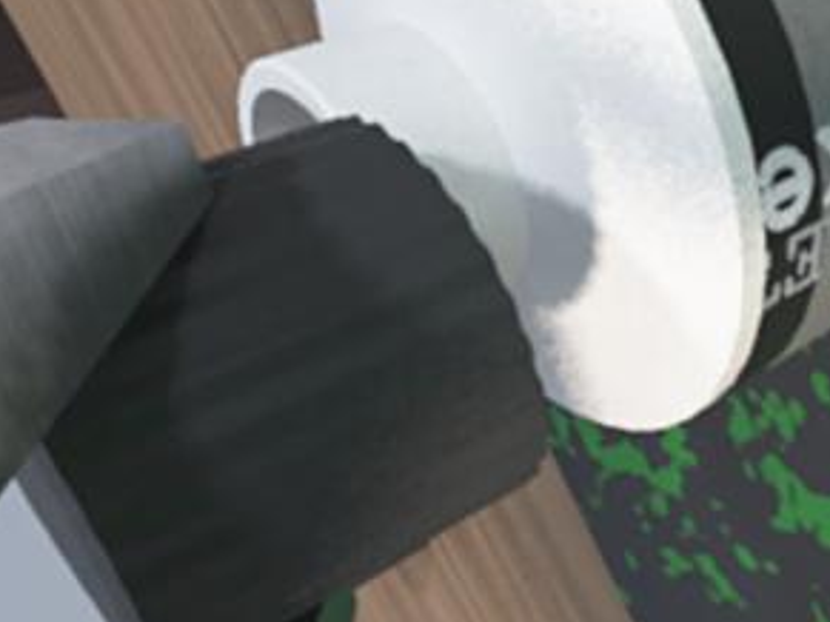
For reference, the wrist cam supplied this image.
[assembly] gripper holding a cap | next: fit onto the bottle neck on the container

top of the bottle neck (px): (319, 206)
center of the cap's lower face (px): (427, 308)
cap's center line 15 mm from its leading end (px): (246, 389)
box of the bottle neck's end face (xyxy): [239, 68, 404, 334]
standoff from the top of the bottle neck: 2.8 mm
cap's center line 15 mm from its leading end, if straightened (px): (250, 391)
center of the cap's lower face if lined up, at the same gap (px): (291, 217)
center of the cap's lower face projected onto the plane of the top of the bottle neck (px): (456, 295)
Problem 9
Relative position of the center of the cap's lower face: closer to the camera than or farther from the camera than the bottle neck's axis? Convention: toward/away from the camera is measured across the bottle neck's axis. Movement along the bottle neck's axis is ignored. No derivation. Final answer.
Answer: closer
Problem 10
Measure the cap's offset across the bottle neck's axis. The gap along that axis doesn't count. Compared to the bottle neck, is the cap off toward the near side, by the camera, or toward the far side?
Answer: Toward the near side, 18.8 mm.
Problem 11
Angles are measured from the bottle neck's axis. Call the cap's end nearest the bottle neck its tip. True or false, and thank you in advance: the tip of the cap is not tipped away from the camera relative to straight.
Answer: True
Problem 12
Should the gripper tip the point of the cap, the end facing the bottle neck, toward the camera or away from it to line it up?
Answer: Away from it
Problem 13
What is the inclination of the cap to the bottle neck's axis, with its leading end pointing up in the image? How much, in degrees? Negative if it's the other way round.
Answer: -1
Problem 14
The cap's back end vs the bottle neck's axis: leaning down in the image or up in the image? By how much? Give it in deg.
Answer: 1° up
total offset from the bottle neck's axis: 22.2 mm
